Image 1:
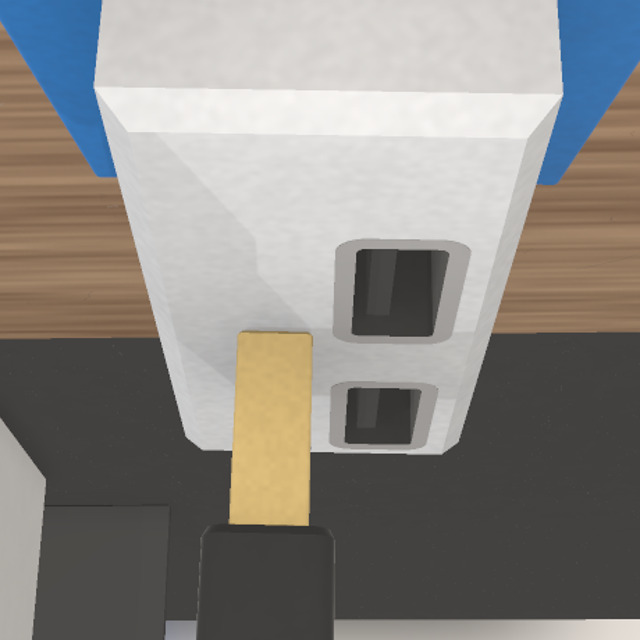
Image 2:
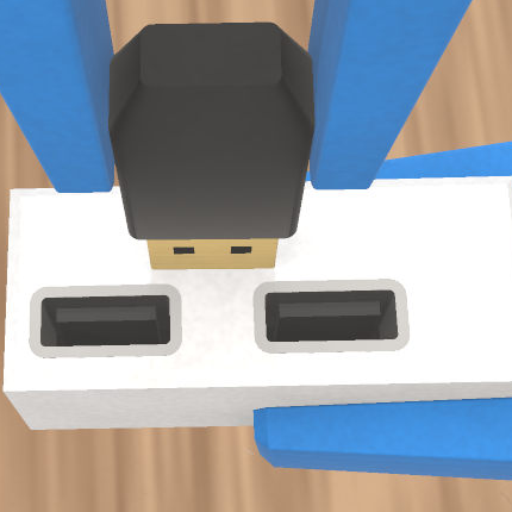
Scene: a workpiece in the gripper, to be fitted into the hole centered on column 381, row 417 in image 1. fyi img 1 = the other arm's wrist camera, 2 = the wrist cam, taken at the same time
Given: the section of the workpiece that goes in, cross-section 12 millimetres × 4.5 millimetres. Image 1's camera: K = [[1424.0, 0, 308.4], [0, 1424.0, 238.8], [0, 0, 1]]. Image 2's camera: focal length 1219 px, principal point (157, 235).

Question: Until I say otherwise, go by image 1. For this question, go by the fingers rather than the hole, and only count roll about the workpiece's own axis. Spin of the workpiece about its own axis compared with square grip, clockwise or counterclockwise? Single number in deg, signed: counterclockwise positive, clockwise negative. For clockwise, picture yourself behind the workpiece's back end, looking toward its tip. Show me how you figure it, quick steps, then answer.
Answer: Across its tip, its midline runs from (240, 364) to (311, 365)
Square in the fingers, that would run from (240, 364) to (311, 365)
So it's rolled about 0°
Answer: 0
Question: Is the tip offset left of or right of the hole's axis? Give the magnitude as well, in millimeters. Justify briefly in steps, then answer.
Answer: Tip at (276, 365), hole at (381, 417)
Gap along the axis ≈ 0.1 mm
Pushed straight in, it lands at (276, 362)
Its miss has a component of 105.3 px left
Scale that way ≈ 14.99 px/mm
Offset = 105.3 / 14.99 = 7.0 mm
Answer: 7.0 mm left
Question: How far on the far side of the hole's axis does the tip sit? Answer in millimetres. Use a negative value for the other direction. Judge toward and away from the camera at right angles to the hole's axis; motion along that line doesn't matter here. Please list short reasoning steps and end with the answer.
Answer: Image 1: tip at (276, 365), hole at (381, 417)
Image 2: tip at (212, 248), hole at (105, 320)
Let g be the gap along the axis, d the offset away from image 1's camera, and s the offset to the right in image 1
s ≈ -7.0 mm
In image 1 it looks -3.3 mm out along the axis: 0.95 g + 0.32 d + 0.01 s = -3.3
In image 2 it looks 12.0 mm across the axis (right is positive): -0.96 d - 0.28 s = 12.0
Solving: g = 0.1 mm, d = -10.5 mm
Answer: -10.5
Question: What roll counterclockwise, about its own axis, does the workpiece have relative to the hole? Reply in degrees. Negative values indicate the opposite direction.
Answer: -1
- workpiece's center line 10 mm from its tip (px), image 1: (271, 520)
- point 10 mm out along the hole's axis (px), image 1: (381, 560)
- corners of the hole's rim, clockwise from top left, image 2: (41, 297), (169, 294), (170, 344), (40, 347)
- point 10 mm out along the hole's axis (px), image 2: (95, 288)
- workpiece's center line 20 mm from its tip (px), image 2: (211, 165)
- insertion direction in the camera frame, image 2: [0.05, 0.35, 0.94]
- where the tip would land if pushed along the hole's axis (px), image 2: (212, 248)
